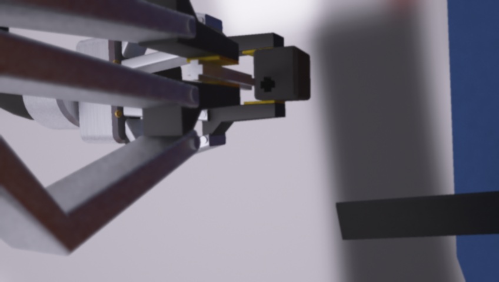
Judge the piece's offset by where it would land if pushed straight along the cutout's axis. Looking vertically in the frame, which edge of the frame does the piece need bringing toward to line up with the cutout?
The top edge
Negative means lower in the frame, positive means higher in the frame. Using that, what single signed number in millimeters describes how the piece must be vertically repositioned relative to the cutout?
+1.3 mm
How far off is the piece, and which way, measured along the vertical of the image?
1.3 mm toward the bottom
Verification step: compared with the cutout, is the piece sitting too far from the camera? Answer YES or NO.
YES
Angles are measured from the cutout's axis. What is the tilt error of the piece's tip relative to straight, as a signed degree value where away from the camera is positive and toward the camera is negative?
-4°
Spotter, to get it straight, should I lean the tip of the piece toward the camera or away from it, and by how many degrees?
Away from the camera, 4°
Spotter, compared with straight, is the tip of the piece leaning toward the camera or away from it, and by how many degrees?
Toward the camera, 4°
